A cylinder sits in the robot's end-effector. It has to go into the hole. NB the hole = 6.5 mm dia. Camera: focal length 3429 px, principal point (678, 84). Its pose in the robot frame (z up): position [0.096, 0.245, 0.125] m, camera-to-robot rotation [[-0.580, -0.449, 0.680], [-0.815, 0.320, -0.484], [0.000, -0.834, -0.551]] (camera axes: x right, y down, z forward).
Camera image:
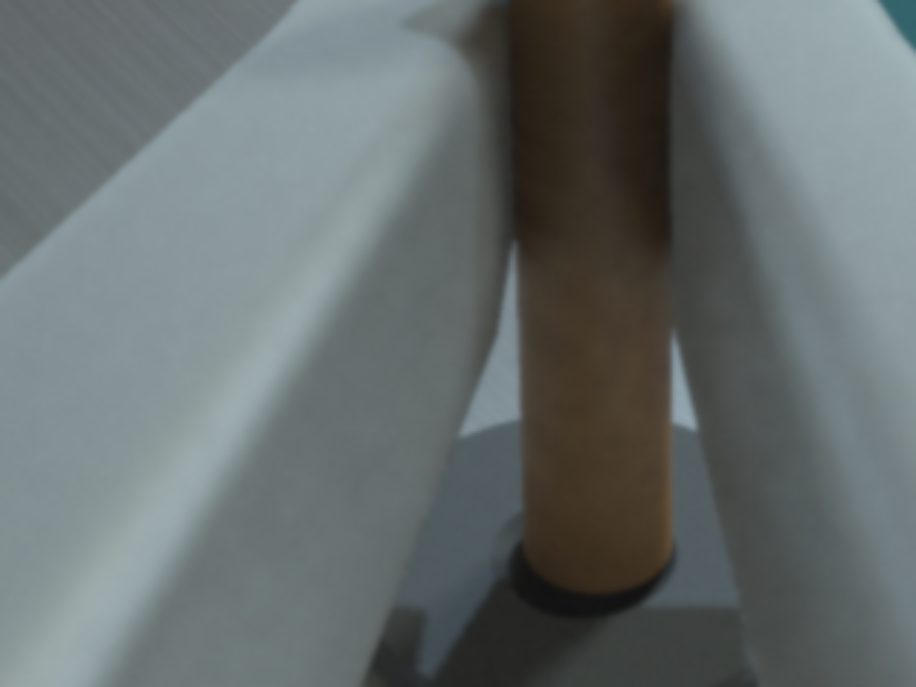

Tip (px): (598, 542)
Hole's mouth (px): (583, 555)
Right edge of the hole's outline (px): (661, 553)
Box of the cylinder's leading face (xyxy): [524, 494, 672, 592]
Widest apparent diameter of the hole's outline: 155 px
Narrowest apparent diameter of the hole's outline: 103 px
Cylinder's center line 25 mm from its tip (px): (590, 42)
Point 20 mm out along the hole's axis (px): (575, 162)
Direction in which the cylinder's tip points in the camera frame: [0.00, 0.83, 0.55]
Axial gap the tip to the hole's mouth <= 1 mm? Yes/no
Yes
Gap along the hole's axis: 0 mm
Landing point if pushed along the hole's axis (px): (598, 545)
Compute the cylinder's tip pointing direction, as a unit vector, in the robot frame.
[0.00, 0.00, -1.00]
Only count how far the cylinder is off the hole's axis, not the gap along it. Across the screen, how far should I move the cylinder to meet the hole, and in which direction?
1 mm to the left
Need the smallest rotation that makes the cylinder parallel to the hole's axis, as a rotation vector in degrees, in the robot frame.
[0, 0, 0]
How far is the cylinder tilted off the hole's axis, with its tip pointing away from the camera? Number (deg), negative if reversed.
0
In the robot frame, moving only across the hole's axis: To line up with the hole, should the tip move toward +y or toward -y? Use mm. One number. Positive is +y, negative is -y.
1
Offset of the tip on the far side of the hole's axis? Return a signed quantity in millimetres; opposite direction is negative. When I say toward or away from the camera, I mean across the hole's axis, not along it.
1
